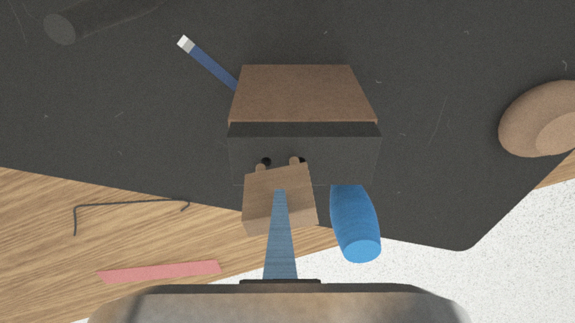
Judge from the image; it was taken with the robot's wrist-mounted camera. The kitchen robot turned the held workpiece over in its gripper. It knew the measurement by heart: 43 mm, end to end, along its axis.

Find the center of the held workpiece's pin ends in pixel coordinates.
(277, 163)
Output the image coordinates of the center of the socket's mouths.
(283, 162)
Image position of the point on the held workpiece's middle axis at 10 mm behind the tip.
(277, 175)
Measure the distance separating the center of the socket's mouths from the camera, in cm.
16.5 cm
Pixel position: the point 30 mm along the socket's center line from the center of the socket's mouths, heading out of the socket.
(283, 201)
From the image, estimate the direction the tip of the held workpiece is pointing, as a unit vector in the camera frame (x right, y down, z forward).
[-0.05, -0.60, 0.80]
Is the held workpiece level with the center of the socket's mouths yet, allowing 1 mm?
Yes
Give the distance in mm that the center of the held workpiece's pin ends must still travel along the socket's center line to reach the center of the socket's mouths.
0.9 mm
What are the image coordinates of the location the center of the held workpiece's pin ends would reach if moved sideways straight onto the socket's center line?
(283, 163)
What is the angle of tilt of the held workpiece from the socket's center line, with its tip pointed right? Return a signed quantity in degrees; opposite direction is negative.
-2
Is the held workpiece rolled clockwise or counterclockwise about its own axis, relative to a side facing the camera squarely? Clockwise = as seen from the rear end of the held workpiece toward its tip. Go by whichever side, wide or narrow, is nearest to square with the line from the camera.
Counterclockwise
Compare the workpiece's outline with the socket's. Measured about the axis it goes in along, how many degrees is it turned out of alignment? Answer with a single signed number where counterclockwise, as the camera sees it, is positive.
+13 degrees
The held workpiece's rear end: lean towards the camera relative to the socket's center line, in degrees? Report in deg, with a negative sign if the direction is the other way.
0
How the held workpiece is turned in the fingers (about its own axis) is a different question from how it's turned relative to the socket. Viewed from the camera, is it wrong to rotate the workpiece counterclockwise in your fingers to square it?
Yes
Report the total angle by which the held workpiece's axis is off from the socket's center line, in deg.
2
